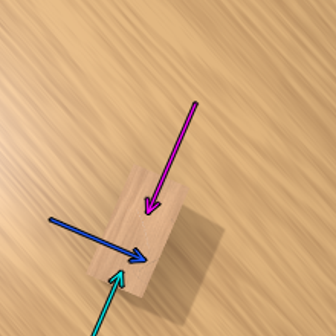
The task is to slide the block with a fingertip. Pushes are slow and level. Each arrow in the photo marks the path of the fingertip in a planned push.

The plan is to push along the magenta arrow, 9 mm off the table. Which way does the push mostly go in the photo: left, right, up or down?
down

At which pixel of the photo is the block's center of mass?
(137, 235)

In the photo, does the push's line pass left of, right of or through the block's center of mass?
Through it

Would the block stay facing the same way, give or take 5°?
Yes
